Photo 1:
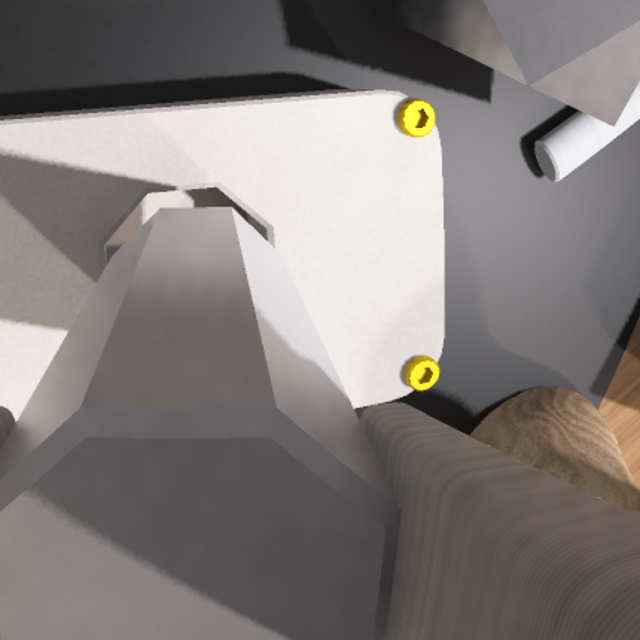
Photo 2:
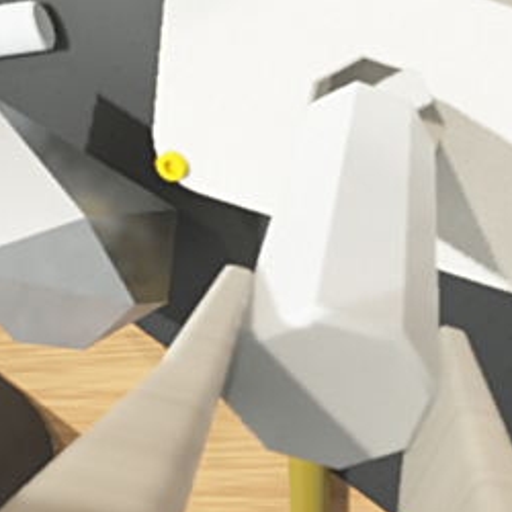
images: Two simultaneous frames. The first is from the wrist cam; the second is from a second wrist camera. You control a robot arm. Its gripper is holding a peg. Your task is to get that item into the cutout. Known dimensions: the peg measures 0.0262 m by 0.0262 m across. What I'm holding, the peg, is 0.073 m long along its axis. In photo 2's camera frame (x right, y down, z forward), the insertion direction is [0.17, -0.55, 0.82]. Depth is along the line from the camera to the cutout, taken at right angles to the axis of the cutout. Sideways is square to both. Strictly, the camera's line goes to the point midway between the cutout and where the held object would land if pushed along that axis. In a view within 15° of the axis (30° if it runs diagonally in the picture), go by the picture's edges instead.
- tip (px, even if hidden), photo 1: (197, 288)
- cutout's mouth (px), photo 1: (189, 271)
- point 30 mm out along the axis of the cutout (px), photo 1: (217, 330)
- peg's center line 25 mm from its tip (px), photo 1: (194, 342)
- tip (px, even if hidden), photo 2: (364, 147)
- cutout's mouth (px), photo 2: (373, 130)
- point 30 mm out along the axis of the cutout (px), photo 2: (342, 189)
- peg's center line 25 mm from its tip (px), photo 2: (355, 209)
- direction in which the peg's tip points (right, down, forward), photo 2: [0.04, -0.60, 0.80]
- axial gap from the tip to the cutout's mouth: 10.0 mm
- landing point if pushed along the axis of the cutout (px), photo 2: (373, 130)
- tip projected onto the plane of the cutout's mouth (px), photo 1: (189, 271)

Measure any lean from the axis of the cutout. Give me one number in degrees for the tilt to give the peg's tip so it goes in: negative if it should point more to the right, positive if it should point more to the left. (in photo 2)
-8°
